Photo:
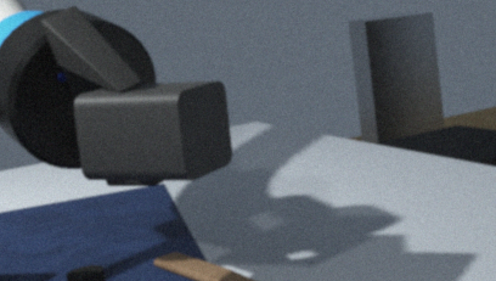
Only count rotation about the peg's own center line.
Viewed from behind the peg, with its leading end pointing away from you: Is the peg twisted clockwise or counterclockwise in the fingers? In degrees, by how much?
Counterclockwise, 22°
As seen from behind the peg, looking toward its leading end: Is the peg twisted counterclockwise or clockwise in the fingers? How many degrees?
Counterclockwise, 22°
